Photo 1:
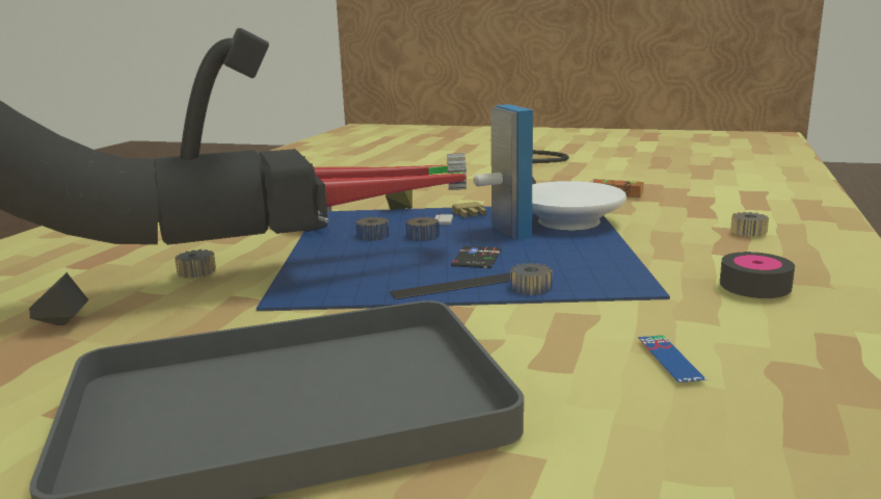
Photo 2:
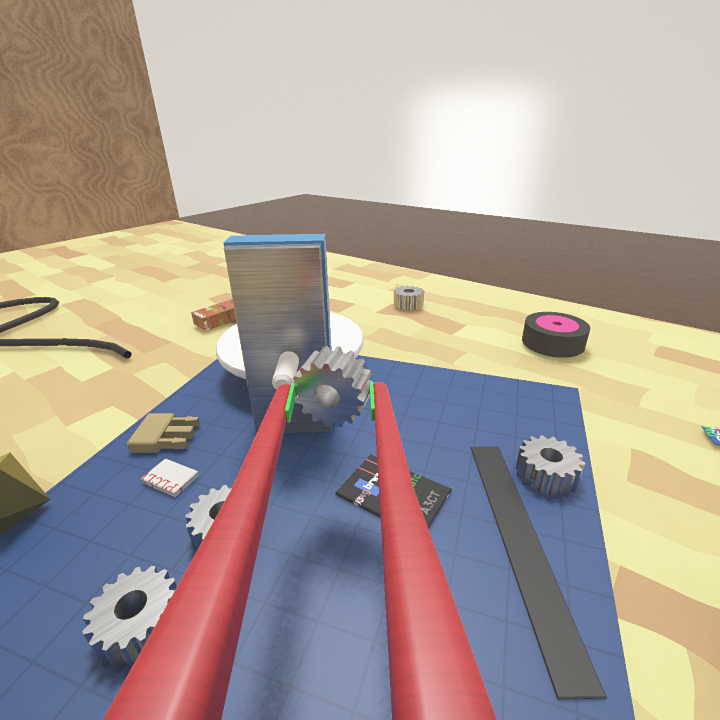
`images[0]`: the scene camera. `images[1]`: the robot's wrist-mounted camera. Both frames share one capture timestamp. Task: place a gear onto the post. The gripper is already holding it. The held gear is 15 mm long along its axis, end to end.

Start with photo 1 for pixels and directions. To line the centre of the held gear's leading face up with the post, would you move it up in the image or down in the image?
Down
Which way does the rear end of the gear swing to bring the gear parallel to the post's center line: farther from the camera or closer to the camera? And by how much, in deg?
16.9 degrees closer
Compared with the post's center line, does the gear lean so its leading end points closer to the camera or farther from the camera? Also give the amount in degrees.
16.9 degrees closer
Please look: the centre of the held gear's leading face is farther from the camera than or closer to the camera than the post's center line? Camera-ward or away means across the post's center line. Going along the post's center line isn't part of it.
Closer
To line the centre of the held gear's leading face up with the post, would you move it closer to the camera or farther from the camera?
Farther
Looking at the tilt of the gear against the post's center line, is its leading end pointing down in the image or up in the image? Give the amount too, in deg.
3.3 degrees down
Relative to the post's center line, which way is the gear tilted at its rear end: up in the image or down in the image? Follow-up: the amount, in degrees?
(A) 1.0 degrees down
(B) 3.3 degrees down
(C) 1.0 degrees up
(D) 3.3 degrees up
D
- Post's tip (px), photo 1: [474, 180]
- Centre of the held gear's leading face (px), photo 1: [465, 171]
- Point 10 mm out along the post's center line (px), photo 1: [464, 182]
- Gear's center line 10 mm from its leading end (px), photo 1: [453, 171]
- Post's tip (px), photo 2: [282, 385]
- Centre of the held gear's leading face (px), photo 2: [338, 377]
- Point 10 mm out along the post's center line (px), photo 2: [279, 396]
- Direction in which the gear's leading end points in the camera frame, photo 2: [0.29, -0.48, 0.83]
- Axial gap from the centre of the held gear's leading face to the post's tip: 20.7 mm
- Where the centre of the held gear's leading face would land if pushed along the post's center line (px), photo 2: [340, 355]
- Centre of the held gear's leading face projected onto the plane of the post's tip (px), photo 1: [487, 169]
